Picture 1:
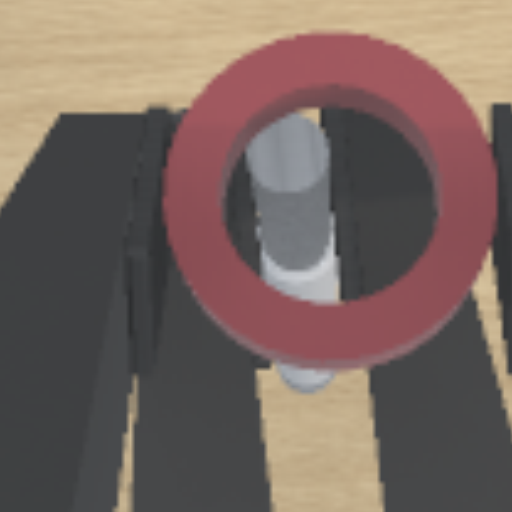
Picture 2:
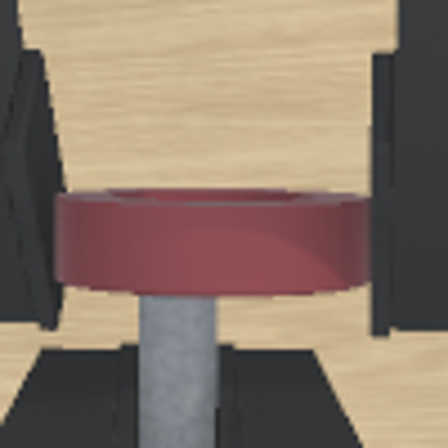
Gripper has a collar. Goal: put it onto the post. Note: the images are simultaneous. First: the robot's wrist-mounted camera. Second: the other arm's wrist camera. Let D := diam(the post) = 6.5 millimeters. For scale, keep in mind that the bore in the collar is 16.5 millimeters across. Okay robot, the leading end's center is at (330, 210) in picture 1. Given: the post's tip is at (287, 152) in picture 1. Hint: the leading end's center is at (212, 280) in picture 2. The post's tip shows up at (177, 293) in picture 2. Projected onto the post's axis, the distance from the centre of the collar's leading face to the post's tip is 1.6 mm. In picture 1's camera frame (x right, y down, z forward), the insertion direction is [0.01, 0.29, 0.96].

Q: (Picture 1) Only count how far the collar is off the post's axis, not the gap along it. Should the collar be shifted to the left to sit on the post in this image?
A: Yes
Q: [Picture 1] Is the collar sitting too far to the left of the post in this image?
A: No
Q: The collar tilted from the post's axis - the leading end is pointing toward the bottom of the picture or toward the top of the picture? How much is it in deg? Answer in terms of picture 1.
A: 0 deg
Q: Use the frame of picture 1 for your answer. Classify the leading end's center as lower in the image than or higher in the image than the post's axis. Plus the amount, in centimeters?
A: Lower, 0.49 cm
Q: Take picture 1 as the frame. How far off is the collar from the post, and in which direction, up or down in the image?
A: 4.9 mm down
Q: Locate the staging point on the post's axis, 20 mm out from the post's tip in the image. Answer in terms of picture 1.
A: (281, 87)
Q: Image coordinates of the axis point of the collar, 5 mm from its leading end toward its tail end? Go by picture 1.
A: (330, 196)
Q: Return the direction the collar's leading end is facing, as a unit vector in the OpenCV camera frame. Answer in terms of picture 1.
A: [0.01, 0.29, 0.96]
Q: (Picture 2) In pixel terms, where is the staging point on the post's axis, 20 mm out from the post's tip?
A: (179, 48)
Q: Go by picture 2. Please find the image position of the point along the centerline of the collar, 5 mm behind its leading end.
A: (213, 217)
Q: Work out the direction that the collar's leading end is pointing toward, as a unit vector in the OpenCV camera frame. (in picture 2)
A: [-0.01, 1.00, 0.10]
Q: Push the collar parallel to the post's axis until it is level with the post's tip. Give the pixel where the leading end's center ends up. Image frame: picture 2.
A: (212, 301)
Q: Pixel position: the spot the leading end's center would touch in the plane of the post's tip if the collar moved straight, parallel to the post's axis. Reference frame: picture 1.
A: (330, 214)
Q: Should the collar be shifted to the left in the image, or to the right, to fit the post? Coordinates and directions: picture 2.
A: It should be shifted to the left.
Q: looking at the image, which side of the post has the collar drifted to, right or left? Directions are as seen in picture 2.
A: right
